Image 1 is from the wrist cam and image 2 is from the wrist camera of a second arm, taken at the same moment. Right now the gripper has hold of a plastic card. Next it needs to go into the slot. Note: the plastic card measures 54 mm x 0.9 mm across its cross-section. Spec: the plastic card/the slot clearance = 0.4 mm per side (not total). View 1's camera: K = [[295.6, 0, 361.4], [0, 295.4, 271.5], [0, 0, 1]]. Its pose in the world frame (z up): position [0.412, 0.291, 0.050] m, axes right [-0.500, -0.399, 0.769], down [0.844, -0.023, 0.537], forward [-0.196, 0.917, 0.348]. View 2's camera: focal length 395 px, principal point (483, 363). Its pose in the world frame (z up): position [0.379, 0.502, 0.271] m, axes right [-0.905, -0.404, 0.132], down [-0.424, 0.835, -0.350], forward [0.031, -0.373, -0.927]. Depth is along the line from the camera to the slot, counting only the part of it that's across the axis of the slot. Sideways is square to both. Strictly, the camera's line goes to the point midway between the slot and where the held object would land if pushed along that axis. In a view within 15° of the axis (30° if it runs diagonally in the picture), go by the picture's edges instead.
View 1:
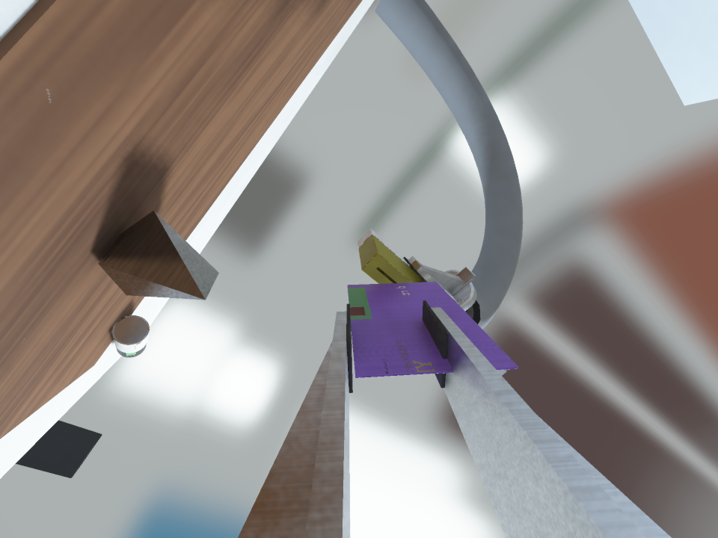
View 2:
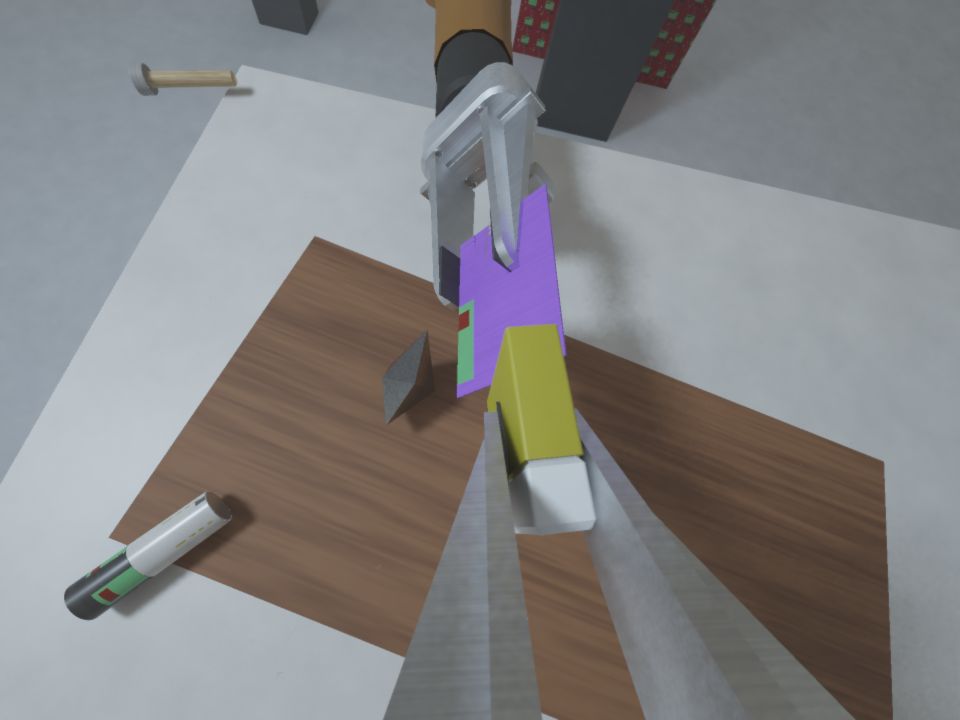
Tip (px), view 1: (392, 283)
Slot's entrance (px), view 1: (408, 294)
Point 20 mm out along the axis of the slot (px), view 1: (416, 311)
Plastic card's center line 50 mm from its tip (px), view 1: (412, 321)
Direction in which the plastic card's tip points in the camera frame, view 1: [-0.08, -0.30, 0.95]
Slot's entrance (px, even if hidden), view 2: (514, 370)
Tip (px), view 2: (505, 379)
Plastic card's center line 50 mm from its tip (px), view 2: (502, 276)
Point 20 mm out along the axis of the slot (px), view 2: (506, 320)
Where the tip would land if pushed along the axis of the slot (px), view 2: (506, 384)
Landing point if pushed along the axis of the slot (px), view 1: (391, 282)

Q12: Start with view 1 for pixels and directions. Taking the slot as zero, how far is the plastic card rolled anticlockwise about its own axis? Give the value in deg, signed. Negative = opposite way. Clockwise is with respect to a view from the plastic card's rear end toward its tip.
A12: 43

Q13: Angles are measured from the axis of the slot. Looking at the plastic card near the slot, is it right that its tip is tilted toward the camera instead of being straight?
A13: No

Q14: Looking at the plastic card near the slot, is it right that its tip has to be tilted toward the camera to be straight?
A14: Yes

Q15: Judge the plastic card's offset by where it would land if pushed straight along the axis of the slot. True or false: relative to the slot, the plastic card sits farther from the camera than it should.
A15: False

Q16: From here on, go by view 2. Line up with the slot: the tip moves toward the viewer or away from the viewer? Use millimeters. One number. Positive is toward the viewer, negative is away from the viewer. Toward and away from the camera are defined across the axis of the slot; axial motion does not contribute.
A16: 13.6

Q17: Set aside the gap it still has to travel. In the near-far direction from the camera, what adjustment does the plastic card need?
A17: Move it nearer the camera.
